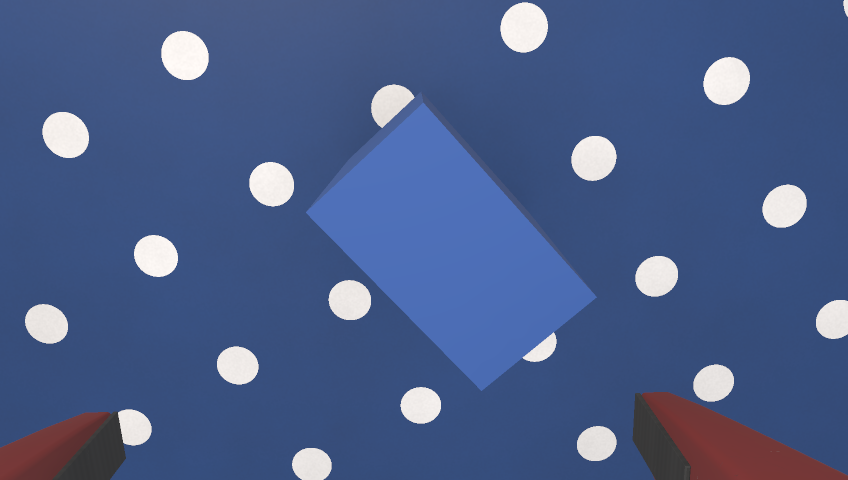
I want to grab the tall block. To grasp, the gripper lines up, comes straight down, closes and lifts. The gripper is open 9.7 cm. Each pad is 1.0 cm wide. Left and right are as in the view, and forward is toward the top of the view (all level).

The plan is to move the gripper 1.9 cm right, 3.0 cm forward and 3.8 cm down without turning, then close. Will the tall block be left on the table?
No

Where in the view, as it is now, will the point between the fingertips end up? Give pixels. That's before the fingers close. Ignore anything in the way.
[468, 225]

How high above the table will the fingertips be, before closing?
3.5 cm
